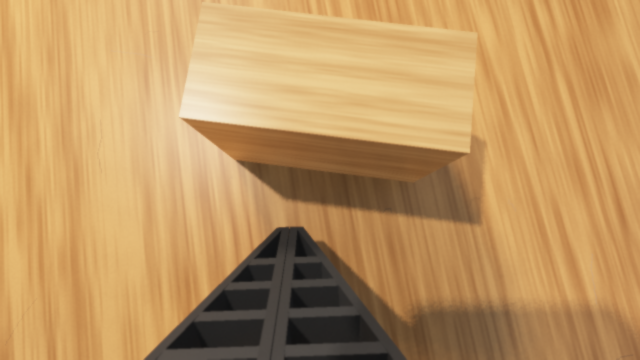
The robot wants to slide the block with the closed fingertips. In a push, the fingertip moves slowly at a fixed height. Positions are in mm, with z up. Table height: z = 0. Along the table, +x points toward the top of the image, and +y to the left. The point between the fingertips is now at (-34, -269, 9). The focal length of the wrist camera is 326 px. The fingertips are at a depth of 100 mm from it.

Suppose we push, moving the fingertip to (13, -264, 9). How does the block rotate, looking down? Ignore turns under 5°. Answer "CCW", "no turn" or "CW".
CW

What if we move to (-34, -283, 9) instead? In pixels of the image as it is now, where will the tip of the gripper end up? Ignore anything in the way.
(338, 249)
